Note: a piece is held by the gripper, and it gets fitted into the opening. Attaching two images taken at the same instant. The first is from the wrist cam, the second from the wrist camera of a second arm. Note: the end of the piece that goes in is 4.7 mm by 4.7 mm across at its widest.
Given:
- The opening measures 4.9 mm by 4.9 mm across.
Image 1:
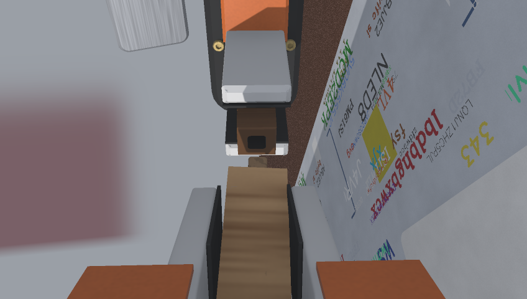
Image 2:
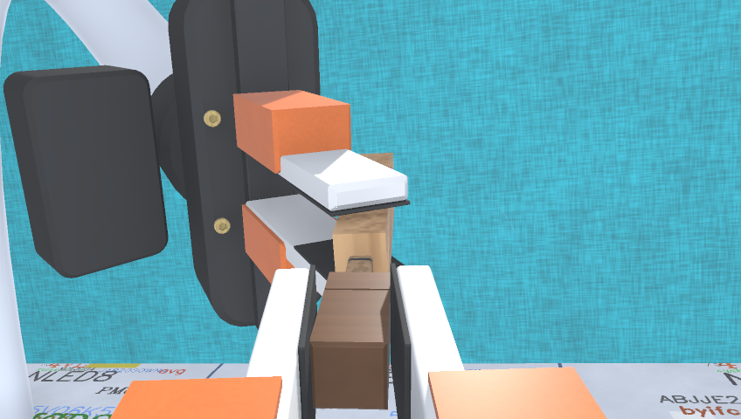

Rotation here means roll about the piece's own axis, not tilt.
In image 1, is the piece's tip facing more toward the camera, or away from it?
away

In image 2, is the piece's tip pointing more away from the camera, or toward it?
toward
